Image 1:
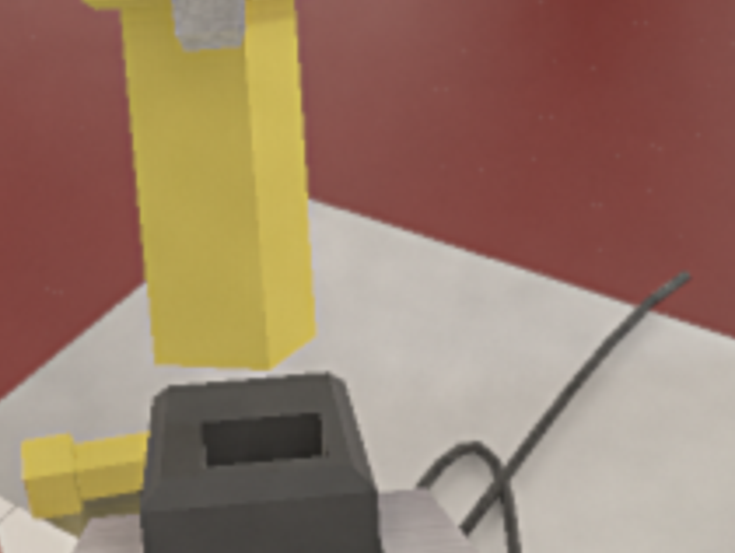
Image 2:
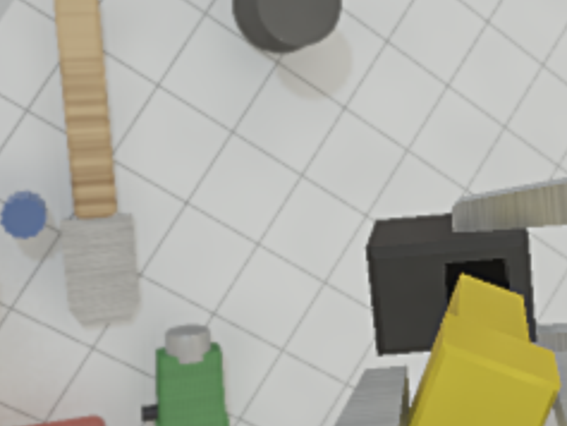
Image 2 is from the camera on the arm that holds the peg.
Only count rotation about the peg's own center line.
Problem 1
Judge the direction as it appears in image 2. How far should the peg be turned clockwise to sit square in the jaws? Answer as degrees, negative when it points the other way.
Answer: -25.5
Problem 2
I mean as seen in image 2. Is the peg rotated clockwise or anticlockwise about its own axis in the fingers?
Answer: clockwise
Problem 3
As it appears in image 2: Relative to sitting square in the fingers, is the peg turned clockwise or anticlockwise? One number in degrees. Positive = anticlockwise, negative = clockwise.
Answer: -25.5
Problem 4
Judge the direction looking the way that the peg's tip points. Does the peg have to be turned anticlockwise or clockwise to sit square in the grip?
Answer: anticlockwise
